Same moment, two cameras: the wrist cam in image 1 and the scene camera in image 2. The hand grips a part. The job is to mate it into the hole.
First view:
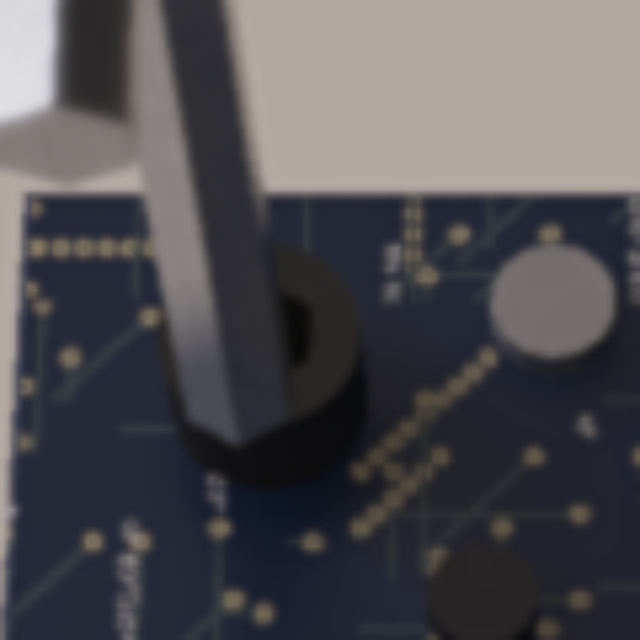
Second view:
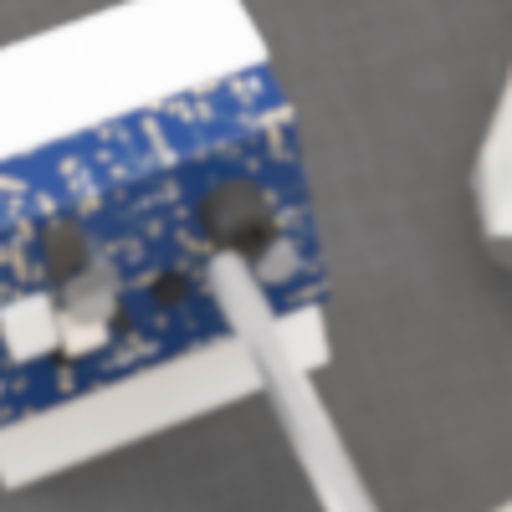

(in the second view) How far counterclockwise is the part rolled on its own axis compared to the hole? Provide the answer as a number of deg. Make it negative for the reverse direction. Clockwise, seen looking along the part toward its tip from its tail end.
0

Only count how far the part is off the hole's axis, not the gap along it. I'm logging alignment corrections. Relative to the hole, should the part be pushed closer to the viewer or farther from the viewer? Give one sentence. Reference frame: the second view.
It should be pushed farther from the viewer.
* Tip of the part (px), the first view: (240, 396)
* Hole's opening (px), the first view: (258, 333)
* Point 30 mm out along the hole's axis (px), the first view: (216, 71)
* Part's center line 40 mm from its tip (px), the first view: (177, 35)
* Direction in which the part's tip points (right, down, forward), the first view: [0.00, 0.38, 0.93]
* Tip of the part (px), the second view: (223, 265)
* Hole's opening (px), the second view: (248, 239)
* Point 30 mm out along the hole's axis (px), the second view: (315, 365)
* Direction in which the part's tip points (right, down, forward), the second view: [-0.42, -0.67, 0.61]
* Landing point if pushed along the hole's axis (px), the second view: (215, 250)
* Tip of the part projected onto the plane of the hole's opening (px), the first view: (245, 424)
